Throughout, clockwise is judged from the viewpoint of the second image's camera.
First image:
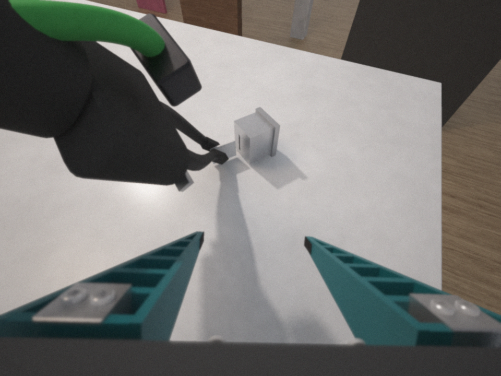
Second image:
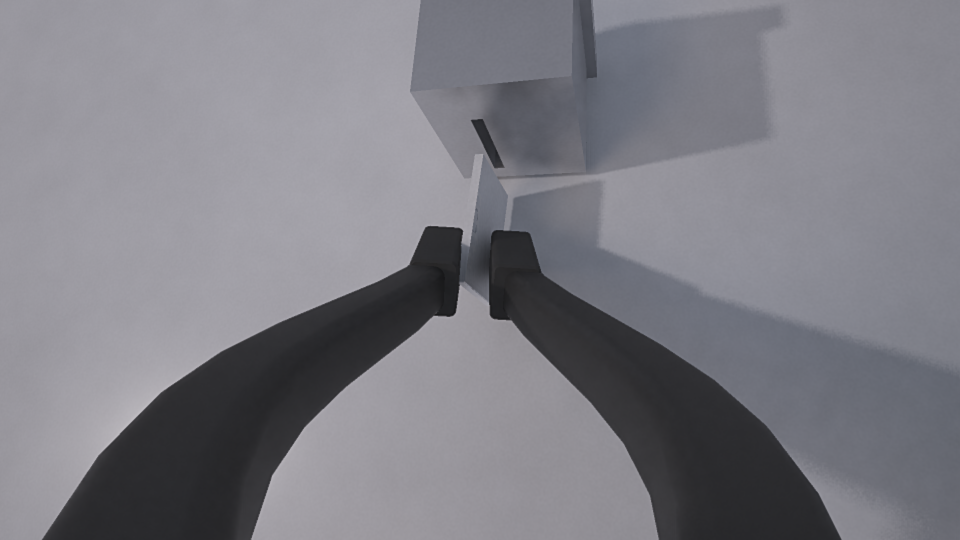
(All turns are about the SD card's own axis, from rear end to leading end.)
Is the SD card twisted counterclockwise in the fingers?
Yes

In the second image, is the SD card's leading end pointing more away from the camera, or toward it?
Away

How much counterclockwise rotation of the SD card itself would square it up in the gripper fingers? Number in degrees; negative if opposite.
-19
